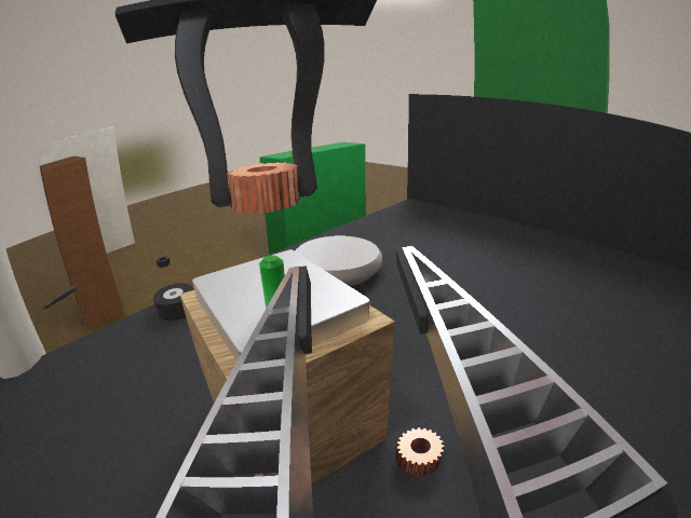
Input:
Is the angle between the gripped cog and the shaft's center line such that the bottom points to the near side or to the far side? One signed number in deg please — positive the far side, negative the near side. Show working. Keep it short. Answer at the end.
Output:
If it were straight, the gripped cog would be seen about 75° from end-on
It's seen about 75° from end-on
Its upper end leans 75 - 75 = 0°
Answer: 0
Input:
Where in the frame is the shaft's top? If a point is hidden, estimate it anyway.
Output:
x=270, y=258
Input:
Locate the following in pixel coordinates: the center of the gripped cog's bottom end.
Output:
x=265, y=203
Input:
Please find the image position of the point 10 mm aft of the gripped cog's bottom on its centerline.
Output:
x=262, y=177
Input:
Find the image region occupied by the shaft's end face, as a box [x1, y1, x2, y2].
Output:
[263, 255, 278, 261]
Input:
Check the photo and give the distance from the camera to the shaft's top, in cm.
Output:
14.6 cm
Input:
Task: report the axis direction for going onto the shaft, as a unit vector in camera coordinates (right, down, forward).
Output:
[0.02, 0.91, 0.42]
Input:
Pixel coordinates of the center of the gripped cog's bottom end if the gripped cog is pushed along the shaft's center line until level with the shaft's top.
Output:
x=271, y=257
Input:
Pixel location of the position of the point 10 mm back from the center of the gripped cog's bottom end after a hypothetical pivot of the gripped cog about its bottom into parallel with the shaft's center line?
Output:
x=263, y=177
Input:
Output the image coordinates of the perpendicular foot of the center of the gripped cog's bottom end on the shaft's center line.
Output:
x=264, y=203
